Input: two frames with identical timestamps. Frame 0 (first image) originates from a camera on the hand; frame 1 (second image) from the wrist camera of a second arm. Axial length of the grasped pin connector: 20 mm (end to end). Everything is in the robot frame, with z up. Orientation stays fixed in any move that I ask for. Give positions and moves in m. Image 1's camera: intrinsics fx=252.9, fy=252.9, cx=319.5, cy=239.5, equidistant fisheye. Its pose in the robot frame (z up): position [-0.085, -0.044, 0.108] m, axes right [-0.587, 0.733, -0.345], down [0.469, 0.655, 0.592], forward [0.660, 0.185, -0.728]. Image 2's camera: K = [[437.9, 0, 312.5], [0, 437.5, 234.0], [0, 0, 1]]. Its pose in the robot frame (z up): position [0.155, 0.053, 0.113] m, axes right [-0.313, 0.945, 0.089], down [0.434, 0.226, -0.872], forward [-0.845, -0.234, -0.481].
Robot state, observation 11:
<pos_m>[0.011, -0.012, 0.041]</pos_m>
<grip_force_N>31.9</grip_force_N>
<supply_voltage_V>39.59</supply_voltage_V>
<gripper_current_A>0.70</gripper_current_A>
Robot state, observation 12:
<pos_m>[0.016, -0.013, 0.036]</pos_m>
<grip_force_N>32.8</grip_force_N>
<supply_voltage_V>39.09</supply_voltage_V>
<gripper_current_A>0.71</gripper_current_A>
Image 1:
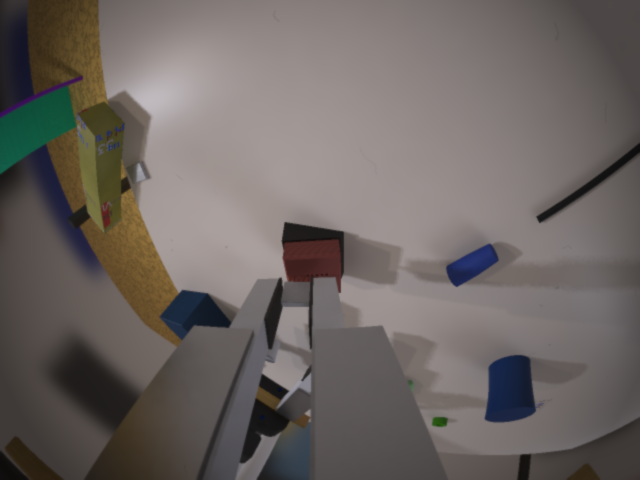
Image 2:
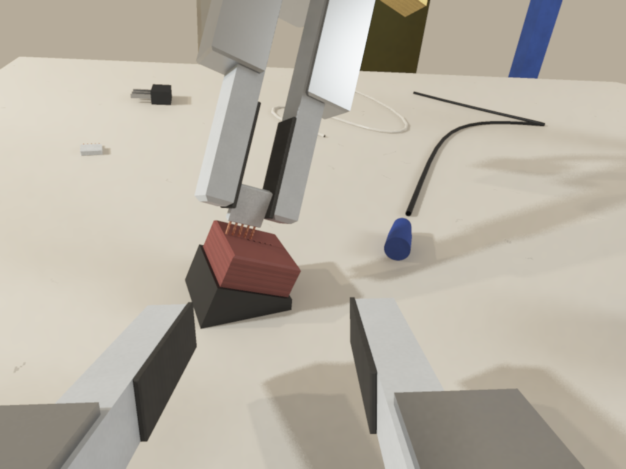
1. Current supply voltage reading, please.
39.09 V
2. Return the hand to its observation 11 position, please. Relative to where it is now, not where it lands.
[-0.005, 0.001, 0.005]
